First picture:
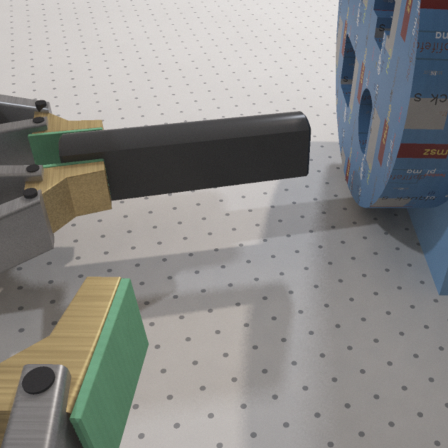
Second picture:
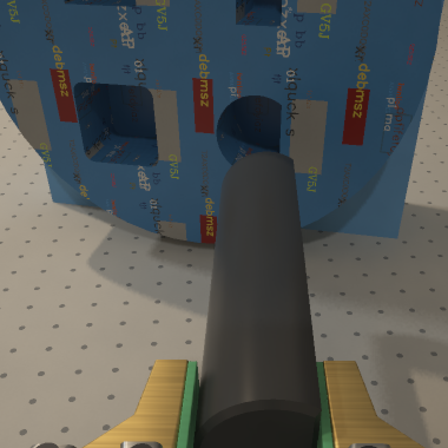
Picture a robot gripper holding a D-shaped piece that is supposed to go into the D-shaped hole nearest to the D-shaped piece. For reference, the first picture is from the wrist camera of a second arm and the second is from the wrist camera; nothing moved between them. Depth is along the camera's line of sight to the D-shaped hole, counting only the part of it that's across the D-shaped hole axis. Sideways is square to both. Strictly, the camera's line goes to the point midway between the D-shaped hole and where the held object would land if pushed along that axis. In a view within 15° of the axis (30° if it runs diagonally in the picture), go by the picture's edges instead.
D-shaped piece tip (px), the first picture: (305, 143)
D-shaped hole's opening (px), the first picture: (365, 121)
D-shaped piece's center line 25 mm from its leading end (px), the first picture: (249, 149)
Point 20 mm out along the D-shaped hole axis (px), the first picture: (321, 120)
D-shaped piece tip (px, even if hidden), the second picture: (265, 191)
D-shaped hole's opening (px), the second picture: (256, 137)
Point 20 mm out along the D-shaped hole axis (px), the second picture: (245, 159)
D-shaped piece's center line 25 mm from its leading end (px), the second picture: (266, 233)
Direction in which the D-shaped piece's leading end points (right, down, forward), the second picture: [0.01, -0.63, 0.78]
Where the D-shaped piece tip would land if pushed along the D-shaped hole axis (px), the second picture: (279, 158)
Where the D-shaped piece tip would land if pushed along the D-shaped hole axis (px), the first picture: (366, 144)
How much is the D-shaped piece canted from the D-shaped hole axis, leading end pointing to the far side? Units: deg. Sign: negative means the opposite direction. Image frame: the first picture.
+8
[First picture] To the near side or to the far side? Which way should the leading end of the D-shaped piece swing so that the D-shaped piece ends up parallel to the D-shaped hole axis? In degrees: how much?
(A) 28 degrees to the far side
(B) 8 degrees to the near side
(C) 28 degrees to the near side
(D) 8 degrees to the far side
B
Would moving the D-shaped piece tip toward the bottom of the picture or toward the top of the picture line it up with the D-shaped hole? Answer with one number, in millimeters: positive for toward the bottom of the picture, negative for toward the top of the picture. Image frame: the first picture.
-10.4
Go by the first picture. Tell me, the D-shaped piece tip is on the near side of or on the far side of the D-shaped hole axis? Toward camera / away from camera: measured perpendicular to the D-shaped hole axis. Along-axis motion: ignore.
Near side
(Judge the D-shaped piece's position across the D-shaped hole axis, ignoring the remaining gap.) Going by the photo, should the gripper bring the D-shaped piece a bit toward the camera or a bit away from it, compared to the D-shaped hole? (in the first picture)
A bit away from the camera, 3.6 mm.
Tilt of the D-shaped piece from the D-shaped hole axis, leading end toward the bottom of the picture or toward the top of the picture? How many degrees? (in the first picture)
Up, 7 degrees
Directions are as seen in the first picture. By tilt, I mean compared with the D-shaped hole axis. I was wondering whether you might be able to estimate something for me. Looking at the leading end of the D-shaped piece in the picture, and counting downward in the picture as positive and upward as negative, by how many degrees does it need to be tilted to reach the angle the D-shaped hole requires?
+7°
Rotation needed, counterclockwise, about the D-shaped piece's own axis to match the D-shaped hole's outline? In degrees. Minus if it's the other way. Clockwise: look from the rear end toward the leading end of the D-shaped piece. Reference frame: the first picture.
0
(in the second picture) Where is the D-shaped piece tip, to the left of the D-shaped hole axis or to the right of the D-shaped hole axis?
Right
